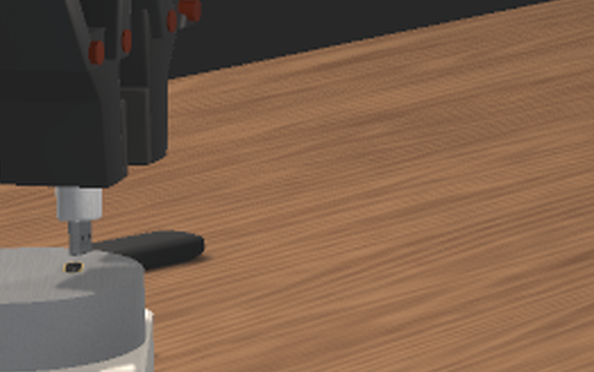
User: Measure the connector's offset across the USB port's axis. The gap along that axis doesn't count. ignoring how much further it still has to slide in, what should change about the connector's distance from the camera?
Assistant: make it farther
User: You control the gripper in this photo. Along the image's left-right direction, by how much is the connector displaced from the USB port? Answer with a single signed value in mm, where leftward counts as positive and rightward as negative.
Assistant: -1.6 mm
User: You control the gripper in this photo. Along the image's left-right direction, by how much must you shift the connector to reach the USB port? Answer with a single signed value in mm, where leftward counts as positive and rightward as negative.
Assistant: +1.6 mm
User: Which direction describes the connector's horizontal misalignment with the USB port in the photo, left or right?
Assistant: Right
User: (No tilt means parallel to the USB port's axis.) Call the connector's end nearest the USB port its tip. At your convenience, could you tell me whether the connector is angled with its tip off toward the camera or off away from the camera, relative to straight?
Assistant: Toward
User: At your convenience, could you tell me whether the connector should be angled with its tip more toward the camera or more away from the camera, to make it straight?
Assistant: Away
